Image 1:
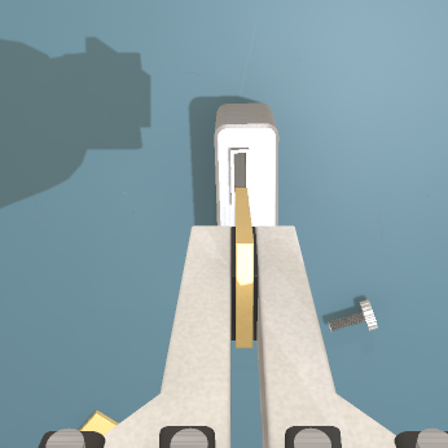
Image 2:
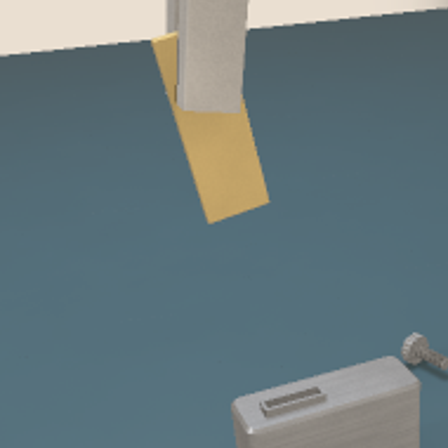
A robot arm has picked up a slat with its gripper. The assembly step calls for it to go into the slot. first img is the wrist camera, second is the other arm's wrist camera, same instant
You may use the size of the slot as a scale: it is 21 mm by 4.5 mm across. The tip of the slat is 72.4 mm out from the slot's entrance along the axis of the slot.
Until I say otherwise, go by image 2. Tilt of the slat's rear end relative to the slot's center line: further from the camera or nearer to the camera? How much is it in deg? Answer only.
nearer, 3 degrees
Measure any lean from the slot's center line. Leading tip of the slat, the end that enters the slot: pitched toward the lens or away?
Away
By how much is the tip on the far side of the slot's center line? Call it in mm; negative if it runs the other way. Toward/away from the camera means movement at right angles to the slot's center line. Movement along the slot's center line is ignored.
-4
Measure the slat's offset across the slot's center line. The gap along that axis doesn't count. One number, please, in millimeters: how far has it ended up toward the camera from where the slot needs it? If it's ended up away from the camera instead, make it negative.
+4 mm
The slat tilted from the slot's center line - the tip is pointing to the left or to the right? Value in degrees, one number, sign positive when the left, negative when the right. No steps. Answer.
-8
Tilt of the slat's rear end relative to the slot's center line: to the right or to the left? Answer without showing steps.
left
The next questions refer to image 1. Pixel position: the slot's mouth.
x=240, y=179
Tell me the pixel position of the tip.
x=241, y=224
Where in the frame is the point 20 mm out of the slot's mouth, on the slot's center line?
x=241, y=197
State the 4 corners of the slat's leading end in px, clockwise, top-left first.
x=235, y=187, x=247, y=187, x=246, y=260, x=235, y=260
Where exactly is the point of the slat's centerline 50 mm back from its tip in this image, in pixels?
x=244, y=292
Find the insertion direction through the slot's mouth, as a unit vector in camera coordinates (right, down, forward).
[0.00, -0.34, 0.94]
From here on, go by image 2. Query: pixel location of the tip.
x=238, y=211
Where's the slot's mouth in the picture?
x=292, y=397
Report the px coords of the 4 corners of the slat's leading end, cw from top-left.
x=206, y=220, x=266, y=199, x=269, y=202, x=209, y=224
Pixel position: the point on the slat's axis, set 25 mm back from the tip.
x=215, y=130
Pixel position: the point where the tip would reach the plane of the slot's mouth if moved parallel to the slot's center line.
x=261, y=406
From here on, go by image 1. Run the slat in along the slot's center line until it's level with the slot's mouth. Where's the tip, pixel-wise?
x=238, y=148
